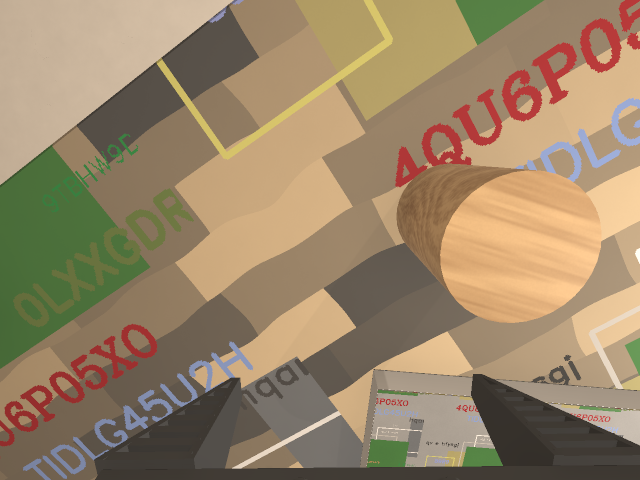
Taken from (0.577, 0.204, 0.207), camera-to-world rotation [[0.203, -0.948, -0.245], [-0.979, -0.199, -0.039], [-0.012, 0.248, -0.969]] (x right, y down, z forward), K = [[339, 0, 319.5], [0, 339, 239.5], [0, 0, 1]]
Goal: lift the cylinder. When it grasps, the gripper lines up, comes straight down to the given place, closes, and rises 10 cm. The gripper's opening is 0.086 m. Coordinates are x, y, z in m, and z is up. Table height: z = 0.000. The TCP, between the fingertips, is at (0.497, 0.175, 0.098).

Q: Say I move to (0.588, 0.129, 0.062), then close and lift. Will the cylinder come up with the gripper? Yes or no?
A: No
